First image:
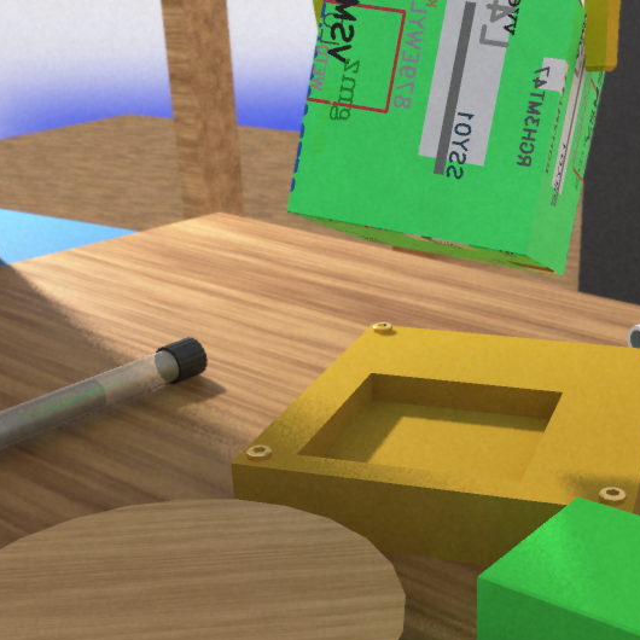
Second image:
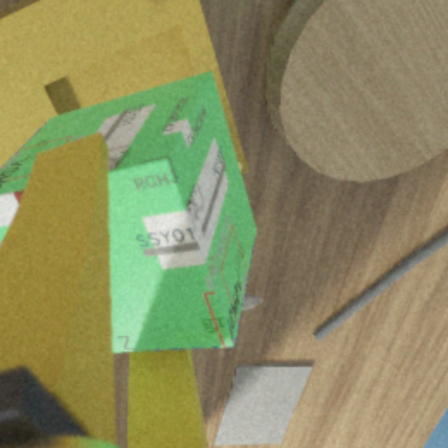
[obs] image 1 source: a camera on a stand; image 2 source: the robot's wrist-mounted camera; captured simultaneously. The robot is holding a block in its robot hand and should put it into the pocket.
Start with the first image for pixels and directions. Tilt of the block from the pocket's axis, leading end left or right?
left

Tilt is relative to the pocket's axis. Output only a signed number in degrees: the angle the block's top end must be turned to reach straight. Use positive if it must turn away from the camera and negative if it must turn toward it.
-19

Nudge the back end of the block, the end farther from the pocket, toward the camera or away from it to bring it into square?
Toward the camera

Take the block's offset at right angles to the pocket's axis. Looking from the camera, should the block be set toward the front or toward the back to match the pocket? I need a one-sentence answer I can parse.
It should be set toward the back.

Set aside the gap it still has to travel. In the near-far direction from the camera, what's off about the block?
It's too near the camera.

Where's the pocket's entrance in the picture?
(438, 421)

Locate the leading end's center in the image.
(435, 247)

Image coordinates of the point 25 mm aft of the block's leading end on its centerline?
(454, 149)

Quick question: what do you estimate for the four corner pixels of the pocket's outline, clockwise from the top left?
(371, 372), (563, 392), (520, 481), (296, 454)

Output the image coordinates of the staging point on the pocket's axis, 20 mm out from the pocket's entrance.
(437, 353)

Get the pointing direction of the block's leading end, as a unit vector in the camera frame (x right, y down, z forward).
[-0.19, 0.97, 0.13]

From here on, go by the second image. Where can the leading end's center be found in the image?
(154, 173)

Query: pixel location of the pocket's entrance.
(137, 121)

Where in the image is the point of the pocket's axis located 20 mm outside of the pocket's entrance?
(142, 140)

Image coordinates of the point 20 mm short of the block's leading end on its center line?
(139, 202)

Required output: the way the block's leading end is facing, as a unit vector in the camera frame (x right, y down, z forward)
[0.30, -0.60, 0.74]

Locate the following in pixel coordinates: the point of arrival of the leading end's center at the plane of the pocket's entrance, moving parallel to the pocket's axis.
(140, 120)

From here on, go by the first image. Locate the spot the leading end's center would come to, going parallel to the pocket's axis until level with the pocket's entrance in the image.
(436, 423)
